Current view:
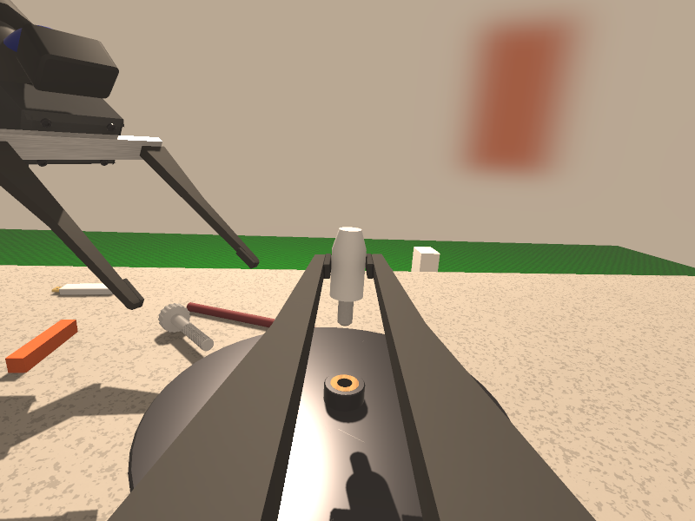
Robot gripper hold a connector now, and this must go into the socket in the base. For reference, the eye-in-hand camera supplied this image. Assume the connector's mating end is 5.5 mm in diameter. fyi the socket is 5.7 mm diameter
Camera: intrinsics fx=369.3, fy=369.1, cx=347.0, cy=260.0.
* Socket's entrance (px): (344, 382)
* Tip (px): (344, 323)
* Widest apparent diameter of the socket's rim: 15 px
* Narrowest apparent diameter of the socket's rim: 9 px
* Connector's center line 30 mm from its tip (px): (349, 243)
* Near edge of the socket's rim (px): (344, 387)
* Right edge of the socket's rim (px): (352, 383)
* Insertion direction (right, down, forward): [-0.05, 0.96, 0.27]
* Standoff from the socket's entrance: 23.7 mm
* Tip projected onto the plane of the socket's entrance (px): (341, 380)

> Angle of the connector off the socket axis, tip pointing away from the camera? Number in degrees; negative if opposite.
0
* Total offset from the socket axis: 1.9 mm
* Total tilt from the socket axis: 0°
